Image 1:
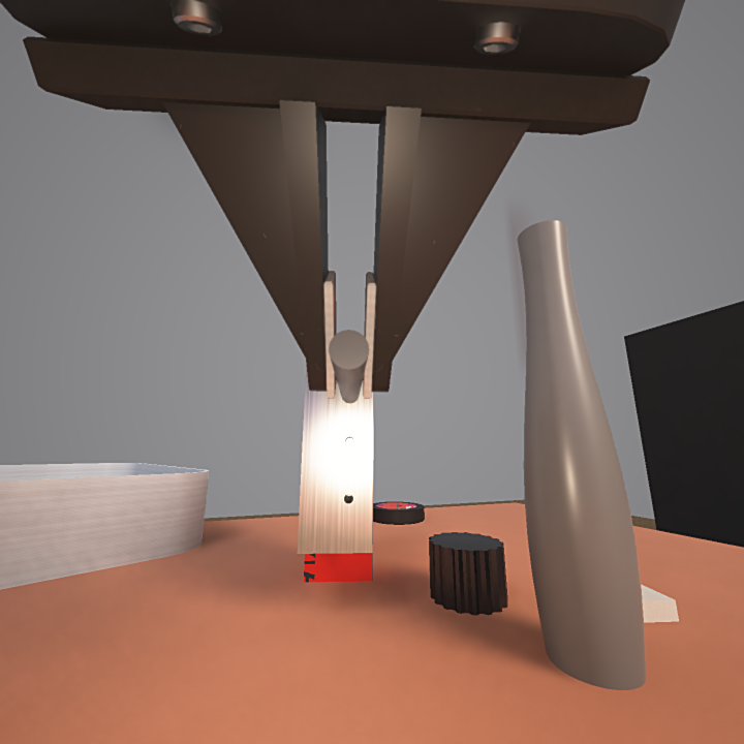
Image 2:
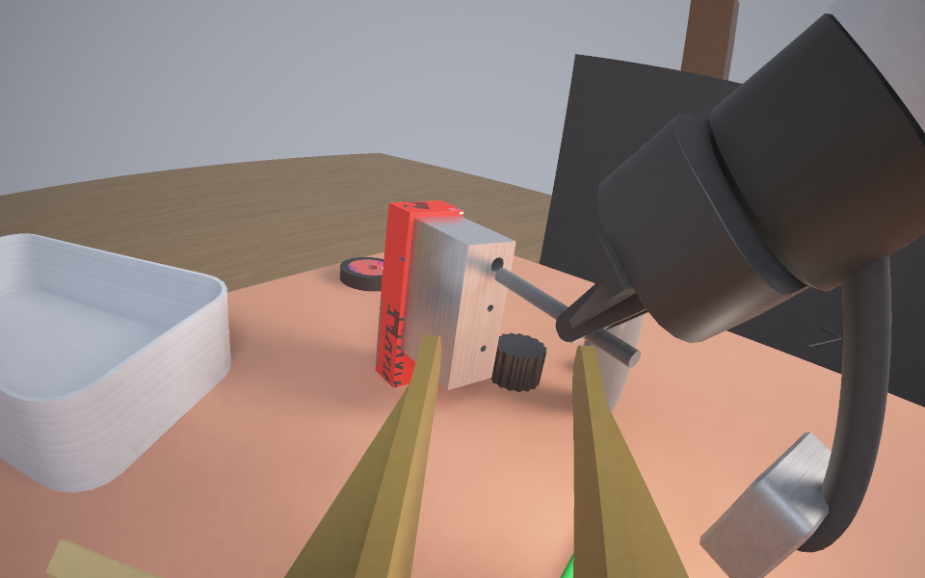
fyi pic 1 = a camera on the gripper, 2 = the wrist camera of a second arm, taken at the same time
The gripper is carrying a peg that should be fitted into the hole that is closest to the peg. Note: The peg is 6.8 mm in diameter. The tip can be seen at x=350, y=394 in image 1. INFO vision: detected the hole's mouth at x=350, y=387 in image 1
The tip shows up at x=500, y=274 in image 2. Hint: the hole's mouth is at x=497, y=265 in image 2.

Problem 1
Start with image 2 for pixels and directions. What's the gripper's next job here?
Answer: Swing the peg's rear end 3° toward the top of the picture, pivoting on its tip. Move the peg 3.1 mm toward the top of the picture and 1.4 mm toward the viewer. Then slide it straight in.
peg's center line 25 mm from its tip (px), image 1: x=349, y=386
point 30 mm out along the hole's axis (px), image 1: x=350, y=369
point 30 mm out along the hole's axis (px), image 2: x=546, y=290
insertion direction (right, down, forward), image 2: [-0.59, -0.37, 0.72]
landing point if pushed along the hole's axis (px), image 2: x=496, y=272
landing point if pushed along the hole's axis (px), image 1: x=350, y=395
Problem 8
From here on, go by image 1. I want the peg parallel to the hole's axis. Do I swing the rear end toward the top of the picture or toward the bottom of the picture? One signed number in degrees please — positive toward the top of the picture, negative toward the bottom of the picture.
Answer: 3
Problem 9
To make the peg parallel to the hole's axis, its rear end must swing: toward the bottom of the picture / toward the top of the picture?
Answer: up
